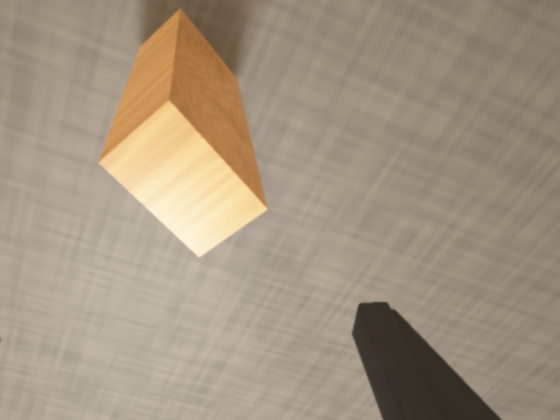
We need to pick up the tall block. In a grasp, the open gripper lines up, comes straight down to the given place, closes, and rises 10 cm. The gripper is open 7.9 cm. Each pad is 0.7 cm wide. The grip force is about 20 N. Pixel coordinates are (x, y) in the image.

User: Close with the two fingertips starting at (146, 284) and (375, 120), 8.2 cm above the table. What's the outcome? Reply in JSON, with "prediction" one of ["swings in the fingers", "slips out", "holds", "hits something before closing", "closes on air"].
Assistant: {"prediction": "closes on air"}
